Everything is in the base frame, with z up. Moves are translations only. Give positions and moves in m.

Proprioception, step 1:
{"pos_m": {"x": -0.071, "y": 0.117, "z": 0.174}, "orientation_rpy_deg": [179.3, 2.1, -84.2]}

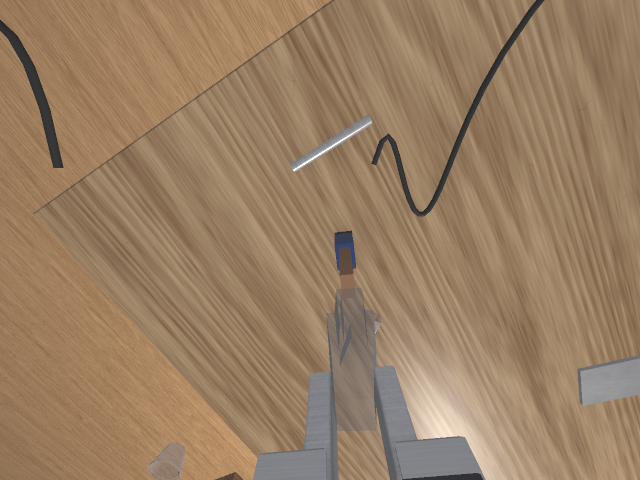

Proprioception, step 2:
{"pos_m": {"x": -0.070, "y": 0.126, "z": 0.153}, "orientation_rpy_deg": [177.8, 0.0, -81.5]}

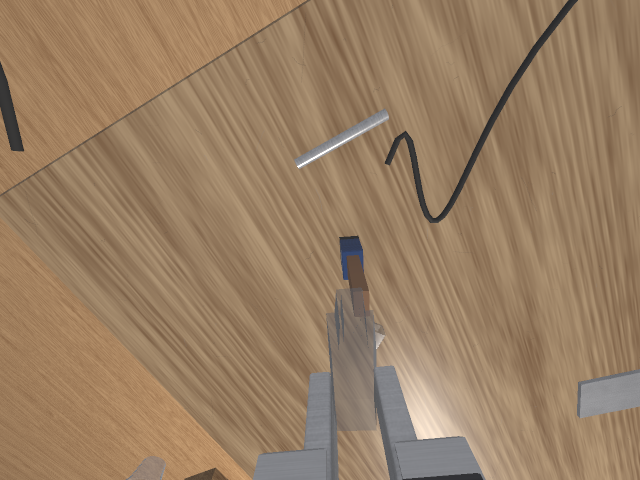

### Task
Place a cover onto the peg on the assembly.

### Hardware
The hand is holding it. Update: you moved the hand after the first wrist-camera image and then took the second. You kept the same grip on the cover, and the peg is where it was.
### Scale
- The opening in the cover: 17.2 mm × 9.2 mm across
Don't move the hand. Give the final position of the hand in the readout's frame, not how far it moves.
{"x": -0.070, "y": 0.126, "z": 0.153}
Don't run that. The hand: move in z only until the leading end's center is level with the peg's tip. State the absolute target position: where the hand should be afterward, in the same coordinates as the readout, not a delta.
{"x": -0.070, "y": 0.126, "z": 0.152}
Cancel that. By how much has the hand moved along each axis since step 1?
{"x": 0.001, "y": 0.009, "z": -0.021}
